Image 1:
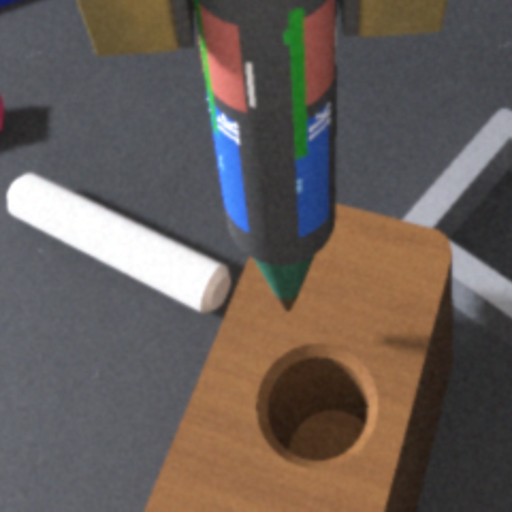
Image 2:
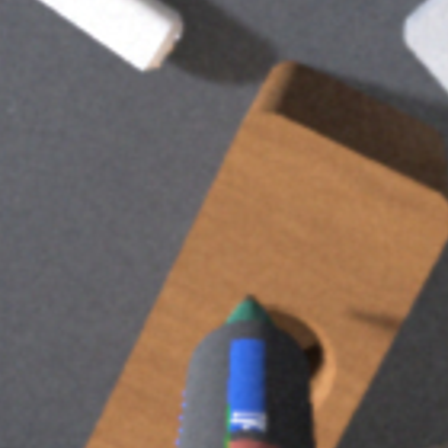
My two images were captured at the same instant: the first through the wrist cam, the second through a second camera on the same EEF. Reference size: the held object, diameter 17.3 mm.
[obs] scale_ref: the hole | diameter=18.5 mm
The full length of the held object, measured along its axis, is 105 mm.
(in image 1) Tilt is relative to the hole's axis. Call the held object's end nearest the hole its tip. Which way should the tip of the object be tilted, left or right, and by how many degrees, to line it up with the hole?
Right, 6 degrees
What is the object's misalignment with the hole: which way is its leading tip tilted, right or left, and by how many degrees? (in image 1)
Left, 6 degrees
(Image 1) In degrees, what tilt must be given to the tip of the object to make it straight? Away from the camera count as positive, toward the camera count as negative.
-2°
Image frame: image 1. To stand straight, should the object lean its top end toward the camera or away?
away
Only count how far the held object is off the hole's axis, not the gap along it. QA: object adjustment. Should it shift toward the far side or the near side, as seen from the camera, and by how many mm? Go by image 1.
Near side, 15 mm
